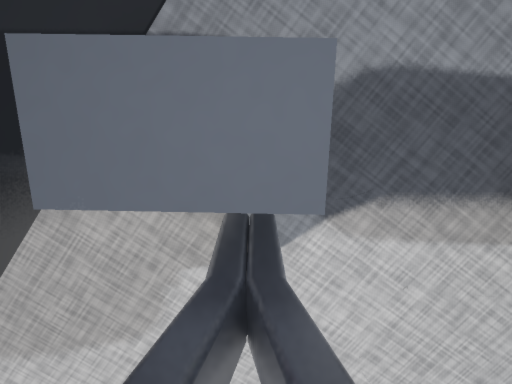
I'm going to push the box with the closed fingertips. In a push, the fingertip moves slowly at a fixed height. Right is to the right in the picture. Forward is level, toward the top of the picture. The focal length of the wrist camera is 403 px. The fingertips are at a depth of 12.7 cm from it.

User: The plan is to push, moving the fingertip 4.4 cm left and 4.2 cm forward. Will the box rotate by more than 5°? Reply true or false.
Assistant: true

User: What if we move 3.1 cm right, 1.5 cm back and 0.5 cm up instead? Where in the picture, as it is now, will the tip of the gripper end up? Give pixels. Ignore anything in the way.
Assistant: (348, 294)

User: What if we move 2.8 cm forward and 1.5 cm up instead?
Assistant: (246, 169)
